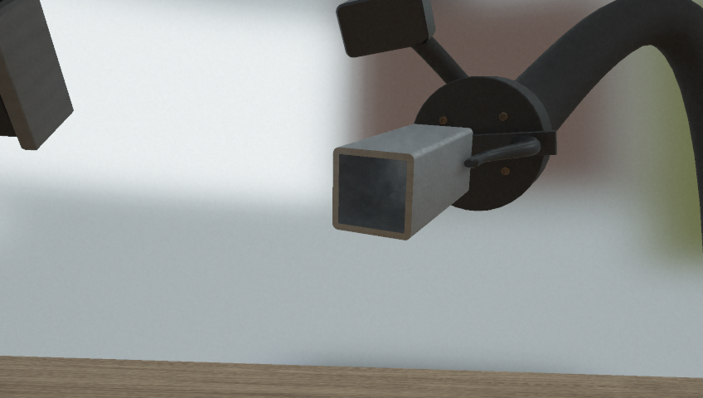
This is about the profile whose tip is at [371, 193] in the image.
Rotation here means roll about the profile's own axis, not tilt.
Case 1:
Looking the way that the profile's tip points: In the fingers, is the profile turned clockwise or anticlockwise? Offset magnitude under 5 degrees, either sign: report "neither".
anticlockwise
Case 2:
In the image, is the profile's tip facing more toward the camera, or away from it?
toward
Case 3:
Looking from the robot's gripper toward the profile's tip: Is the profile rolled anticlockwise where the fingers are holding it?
yes
